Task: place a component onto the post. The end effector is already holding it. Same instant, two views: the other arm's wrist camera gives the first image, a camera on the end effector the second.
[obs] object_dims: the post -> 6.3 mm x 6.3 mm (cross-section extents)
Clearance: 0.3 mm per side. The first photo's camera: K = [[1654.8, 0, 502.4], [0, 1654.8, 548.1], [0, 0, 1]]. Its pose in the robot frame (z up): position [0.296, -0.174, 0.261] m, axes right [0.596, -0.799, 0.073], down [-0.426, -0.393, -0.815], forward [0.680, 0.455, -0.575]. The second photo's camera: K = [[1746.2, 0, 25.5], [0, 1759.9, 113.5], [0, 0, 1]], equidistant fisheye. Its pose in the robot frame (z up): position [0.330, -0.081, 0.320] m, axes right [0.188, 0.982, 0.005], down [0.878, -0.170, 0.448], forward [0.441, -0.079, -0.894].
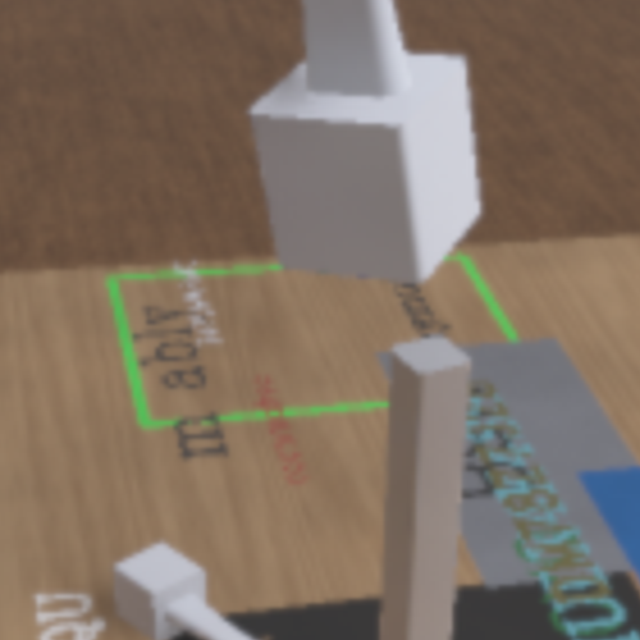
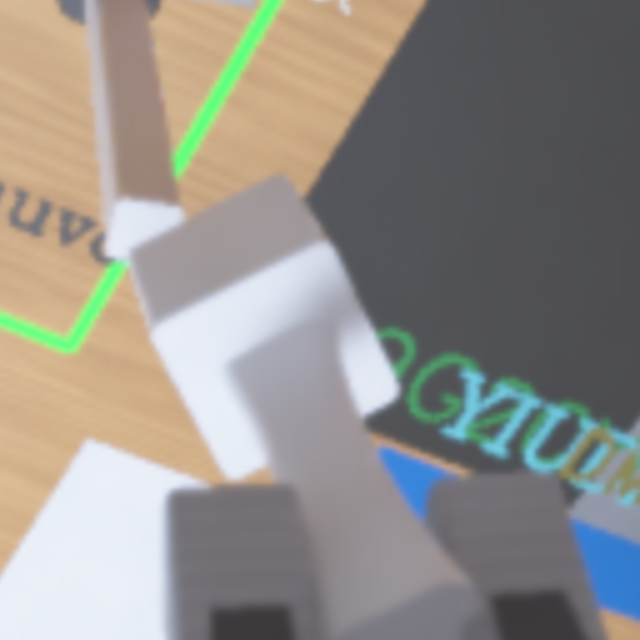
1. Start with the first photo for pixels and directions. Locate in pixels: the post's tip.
(430, 354)

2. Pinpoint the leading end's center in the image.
(381, 240)

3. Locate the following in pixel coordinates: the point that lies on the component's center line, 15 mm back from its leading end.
(360, 96)

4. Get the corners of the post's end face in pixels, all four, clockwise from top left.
(387, 347), (441, 334), (473, 361), (419, 374)

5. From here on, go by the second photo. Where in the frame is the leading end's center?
(240, 283)

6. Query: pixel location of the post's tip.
(144, 232)

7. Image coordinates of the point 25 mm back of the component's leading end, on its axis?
(302, 416)

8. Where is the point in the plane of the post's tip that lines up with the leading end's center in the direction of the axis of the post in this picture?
(228, 228)

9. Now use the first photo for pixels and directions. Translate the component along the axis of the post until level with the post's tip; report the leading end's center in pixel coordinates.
(378, 325)

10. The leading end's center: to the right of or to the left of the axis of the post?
Left

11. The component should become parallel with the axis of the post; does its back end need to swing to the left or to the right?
Right

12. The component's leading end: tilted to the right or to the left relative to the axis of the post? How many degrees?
9 deg right

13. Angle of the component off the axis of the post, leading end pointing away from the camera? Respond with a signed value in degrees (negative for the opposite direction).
2

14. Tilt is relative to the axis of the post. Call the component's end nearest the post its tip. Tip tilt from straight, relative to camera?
2° away from the camera.

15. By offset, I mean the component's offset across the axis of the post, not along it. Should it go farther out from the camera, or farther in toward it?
Farther in toward the camera, 6 mm.

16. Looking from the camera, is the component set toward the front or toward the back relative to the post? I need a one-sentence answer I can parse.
It is set toward the back.

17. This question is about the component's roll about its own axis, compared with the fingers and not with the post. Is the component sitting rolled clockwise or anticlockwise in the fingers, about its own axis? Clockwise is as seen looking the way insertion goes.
Anticlockwise
